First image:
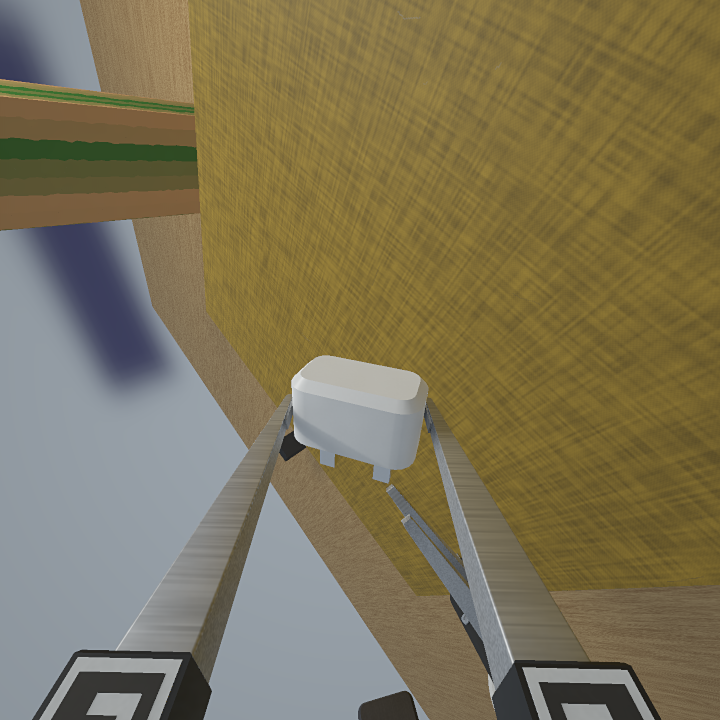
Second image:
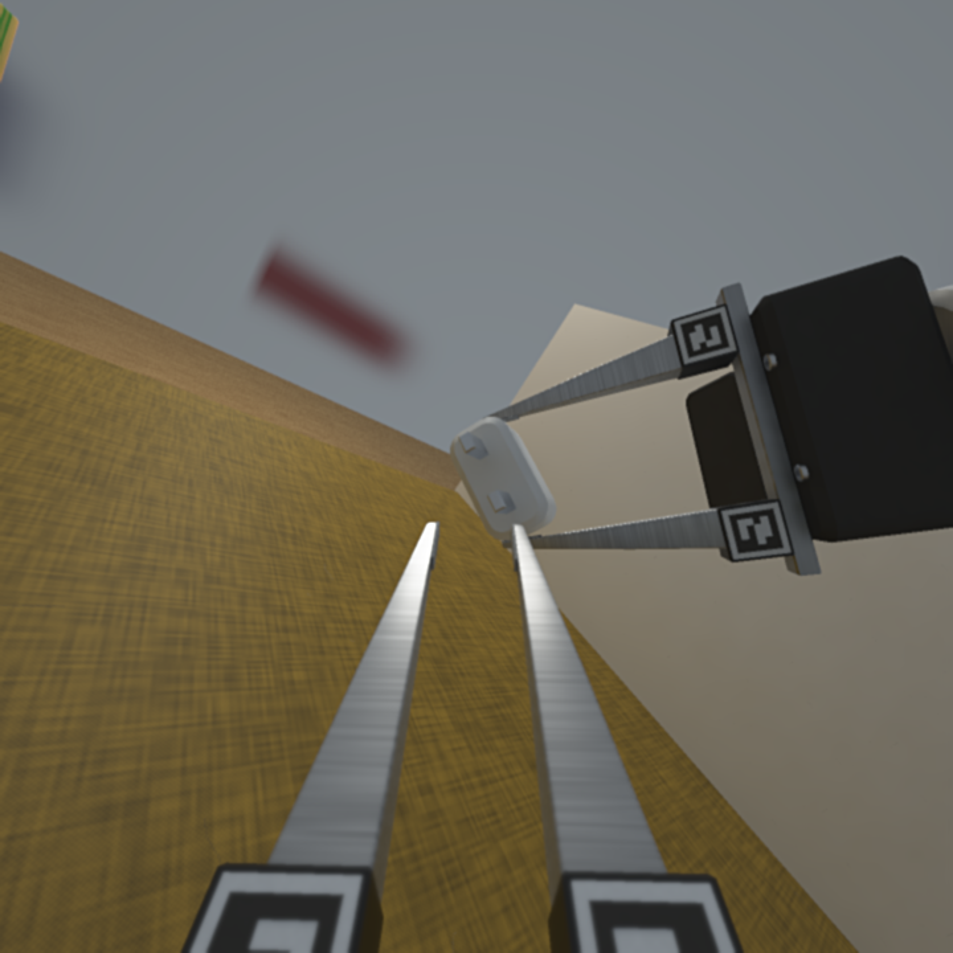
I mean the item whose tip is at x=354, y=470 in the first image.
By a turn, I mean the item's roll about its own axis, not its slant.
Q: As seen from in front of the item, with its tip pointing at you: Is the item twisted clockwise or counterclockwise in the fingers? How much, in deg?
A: 18° counterclockwise
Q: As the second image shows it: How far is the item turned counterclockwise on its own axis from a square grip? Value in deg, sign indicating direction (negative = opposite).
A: 18
